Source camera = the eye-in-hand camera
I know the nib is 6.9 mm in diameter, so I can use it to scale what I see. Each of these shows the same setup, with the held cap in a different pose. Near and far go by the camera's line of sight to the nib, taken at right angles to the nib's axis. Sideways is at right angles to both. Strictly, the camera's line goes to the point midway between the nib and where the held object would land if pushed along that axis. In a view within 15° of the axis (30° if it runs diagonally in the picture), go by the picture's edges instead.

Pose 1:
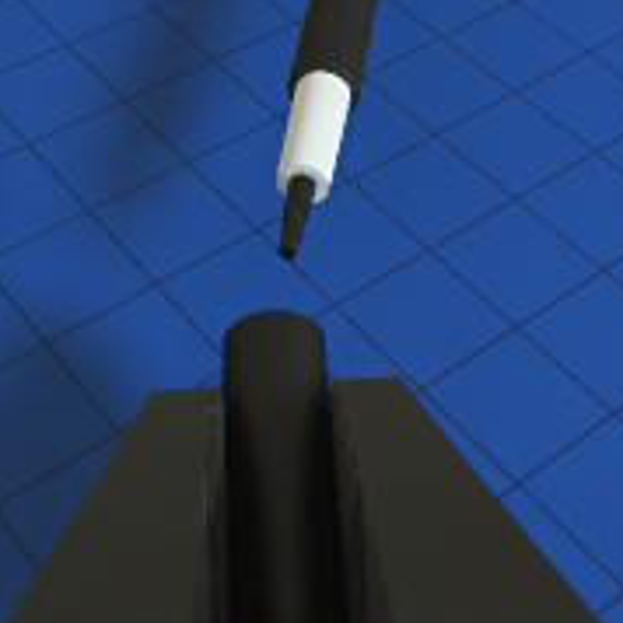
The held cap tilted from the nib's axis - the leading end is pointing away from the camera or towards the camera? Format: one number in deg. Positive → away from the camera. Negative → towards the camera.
-1

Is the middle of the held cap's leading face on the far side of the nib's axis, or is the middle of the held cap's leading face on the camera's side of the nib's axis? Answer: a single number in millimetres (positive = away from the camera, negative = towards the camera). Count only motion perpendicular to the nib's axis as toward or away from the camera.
-1.8
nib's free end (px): (287, 253)
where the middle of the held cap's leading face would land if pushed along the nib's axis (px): (294, 243)
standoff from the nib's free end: 13.8 mm

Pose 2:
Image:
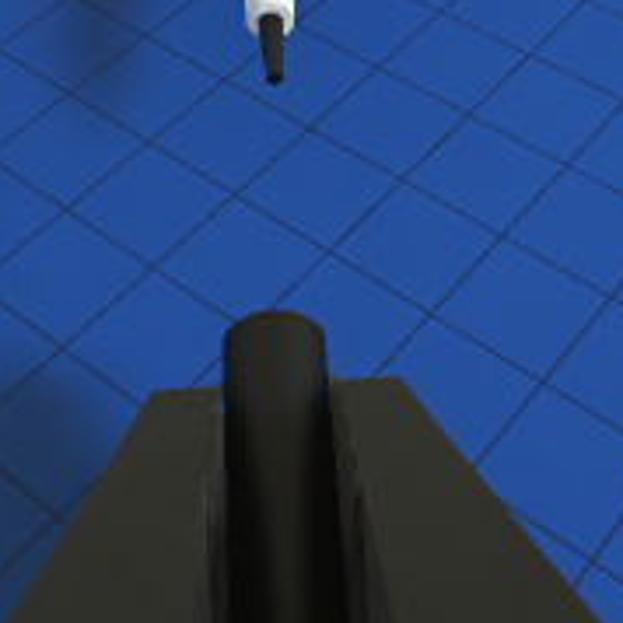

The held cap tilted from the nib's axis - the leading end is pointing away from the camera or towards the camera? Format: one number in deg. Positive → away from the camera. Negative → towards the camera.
0

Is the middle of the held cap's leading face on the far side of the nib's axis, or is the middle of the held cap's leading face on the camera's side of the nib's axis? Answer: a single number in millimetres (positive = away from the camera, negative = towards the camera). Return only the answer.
-2.3
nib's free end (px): (274, 79)
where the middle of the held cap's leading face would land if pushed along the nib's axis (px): (258, 66)
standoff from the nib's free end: 41.9 mm

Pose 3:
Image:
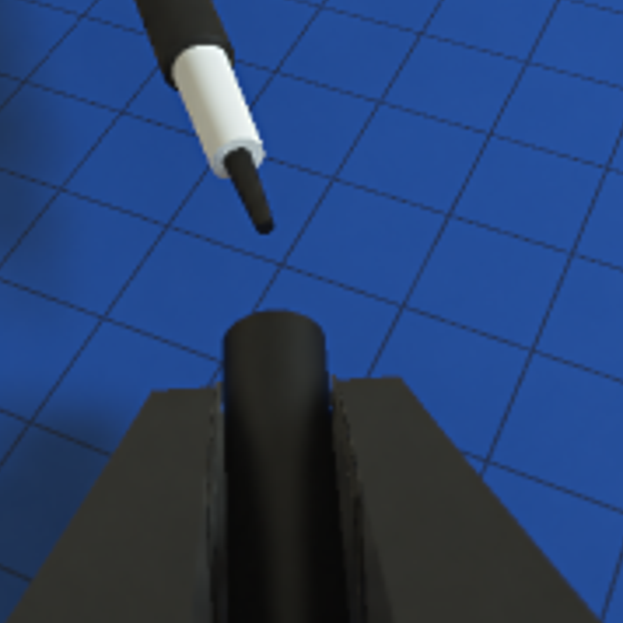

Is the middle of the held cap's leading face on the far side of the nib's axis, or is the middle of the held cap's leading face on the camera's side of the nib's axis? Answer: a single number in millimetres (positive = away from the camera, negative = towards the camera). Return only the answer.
2.6
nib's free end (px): (265, 228)
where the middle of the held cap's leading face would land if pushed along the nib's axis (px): (240, 255)
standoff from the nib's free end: 12.1 mm

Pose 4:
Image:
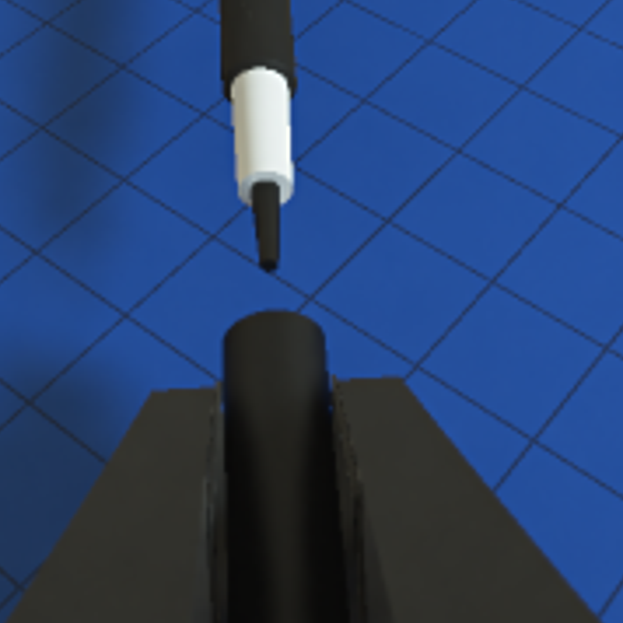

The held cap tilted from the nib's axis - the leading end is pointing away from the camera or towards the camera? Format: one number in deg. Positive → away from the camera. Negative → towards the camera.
0

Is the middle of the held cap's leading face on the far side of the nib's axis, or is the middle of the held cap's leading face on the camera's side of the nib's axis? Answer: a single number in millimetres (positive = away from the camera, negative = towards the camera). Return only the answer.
0.0
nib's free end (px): (269, 266)
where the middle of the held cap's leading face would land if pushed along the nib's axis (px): (269, 266)
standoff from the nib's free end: 9.9 mm

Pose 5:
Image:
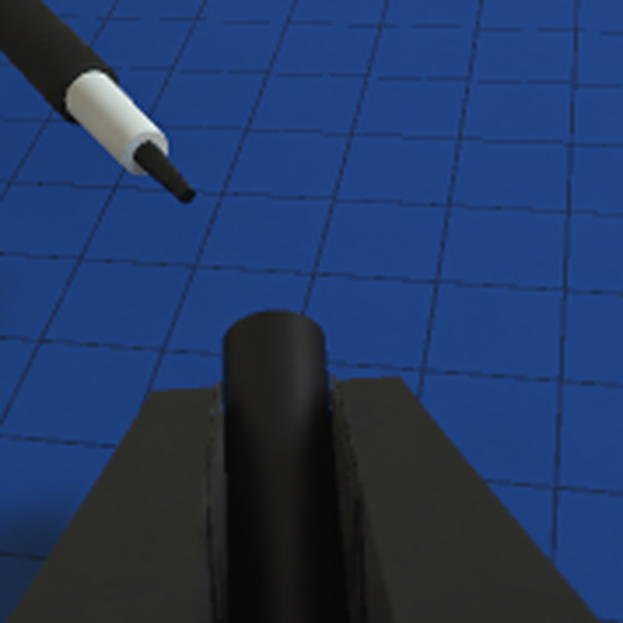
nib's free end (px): (187, 196)
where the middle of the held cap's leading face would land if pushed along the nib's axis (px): (153, 210)
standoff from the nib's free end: 27.4 mm

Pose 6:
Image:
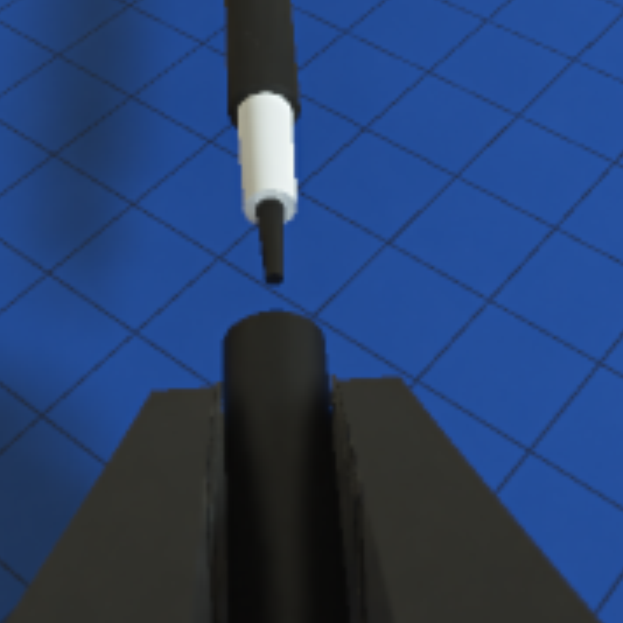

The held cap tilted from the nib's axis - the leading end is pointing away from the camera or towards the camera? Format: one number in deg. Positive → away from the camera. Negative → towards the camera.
0

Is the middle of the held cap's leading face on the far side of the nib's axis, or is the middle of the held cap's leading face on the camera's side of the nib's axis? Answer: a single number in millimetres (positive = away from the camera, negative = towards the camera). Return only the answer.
-5.4
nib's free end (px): (274, 279)
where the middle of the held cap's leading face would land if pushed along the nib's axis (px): (268, 246)
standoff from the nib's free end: 13.3 mm

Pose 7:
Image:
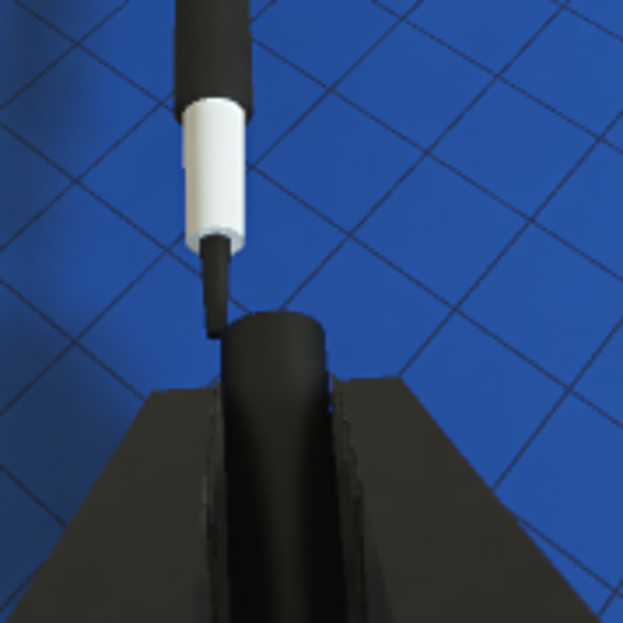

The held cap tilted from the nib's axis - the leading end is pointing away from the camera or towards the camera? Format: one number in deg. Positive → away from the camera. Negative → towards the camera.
-2

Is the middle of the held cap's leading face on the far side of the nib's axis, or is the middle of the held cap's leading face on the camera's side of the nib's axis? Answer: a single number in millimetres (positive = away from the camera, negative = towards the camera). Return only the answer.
-2.4
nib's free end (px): (216, 335)
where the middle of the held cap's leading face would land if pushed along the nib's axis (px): (271, 322)
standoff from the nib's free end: 1.2 mm

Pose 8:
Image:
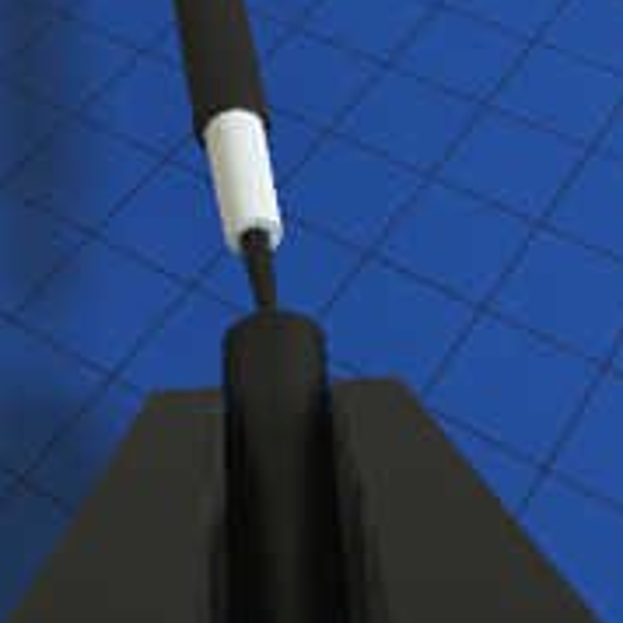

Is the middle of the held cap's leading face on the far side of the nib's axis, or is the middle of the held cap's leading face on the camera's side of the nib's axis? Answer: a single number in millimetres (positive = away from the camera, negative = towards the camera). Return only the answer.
-0.1
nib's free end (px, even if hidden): (269, 317)
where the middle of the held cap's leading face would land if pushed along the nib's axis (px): (268, 316)
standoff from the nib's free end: 3.1 mm
